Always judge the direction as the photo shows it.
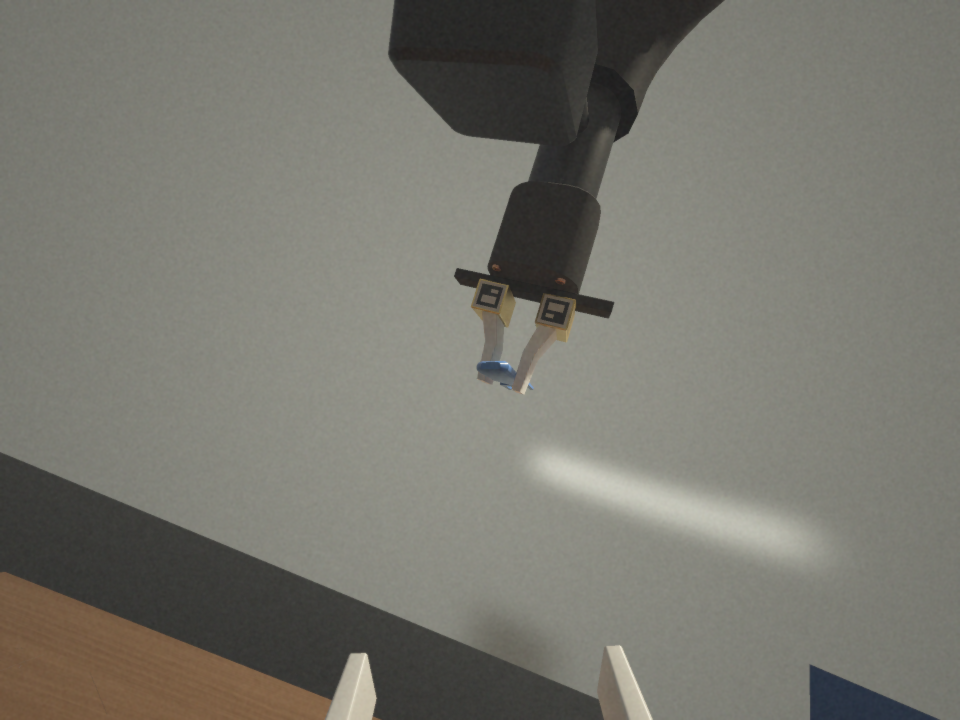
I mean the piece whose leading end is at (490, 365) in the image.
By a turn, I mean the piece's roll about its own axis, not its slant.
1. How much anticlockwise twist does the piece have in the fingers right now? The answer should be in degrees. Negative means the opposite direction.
17
